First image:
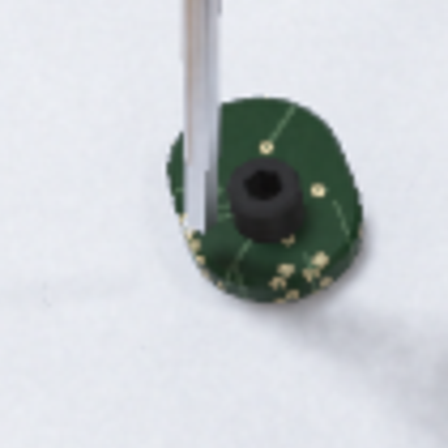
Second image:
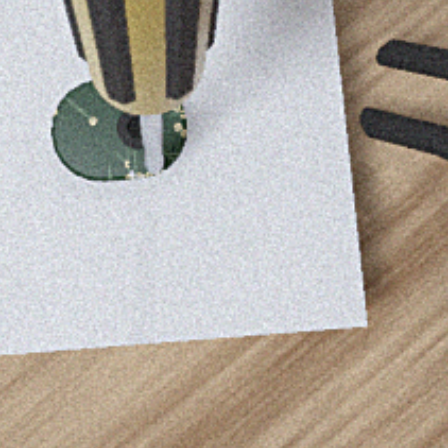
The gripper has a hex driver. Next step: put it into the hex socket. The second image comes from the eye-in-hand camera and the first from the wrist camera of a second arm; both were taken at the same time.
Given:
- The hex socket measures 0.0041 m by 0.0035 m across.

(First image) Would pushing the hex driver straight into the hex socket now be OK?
Not yet. Tilt the hex driver's top 8° left and 2° away from the camera, pivoting on its bottom. Twist it 6° counterclockwise, as seen from its top. Shift the hex driver 6.7 mm right and 3.3 mm away from the camera. Then guide it straight in.
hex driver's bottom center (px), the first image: (201, 220)
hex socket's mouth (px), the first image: (263, 184)
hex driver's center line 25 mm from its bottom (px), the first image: (201, 44)
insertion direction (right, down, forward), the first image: [-0.01, 0.41, 0.91]
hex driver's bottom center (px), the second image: (154, 165)
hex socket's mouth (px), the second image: (137, 127)
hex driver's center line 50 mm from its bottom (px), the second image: (149, 99)
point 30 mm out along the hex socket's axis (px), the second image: (124, 112)
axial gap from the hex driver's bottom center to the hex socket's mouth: 0.4 mm
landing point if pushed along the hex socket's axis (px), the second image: (154, 166)
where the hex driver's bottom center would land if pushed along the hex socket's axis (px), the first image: (202, 222)

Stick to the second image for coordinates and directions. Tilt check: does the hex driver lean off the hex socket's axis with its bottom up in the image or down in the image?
down

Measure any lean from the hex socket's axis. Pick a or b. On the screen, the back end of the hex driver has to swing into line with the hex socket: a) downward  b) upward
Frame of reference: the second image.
a
